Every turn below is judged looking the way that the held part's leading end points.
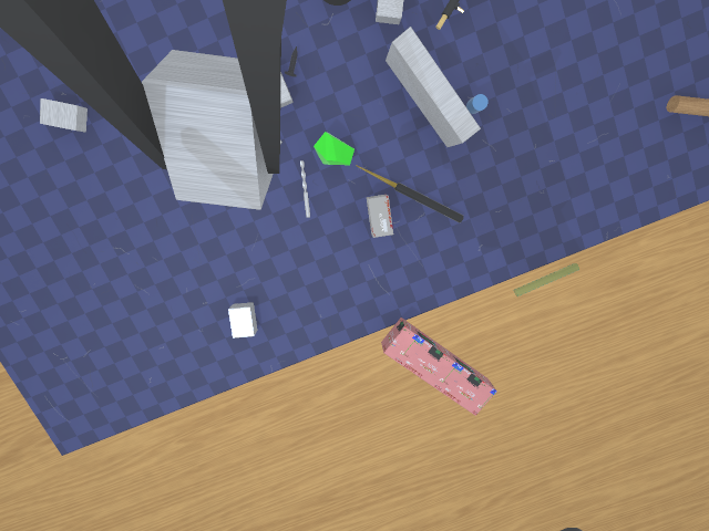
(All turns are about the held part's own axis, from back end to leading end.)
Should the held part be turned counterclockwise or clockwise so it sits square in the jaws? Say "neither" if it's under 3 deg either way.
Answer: Counterclockwise
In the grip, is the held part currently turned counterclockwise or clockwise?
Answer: Clockwise
